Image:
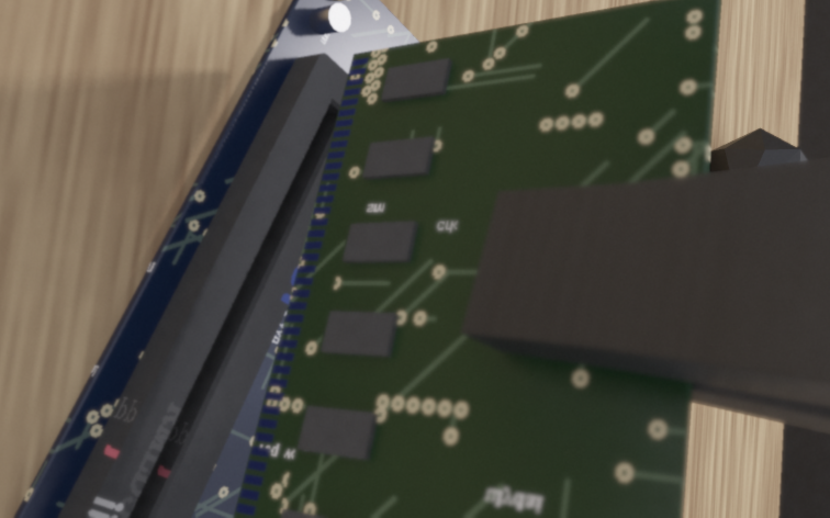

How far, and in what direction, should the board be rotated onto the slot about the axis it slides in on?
8 degrees clockwise

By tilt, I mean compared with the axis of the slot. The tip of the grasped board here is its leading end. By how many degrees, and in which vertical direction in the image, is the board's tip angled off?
5° down

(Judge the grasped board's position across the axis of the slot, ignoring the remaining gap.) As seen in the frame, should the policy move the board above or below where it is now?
Below

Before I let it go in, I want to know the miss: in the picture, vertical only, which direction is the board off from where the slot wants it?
Up

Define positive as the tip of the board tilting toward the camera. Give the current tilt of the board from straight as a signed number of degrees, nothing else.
8

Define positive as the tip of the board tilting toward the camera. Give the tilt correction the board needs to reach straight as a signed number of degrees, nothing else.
-8

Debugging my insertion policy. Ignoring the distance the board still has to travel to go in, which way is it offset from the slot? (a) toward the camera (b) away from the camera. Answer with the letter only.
b

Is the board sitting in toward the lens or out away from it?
out
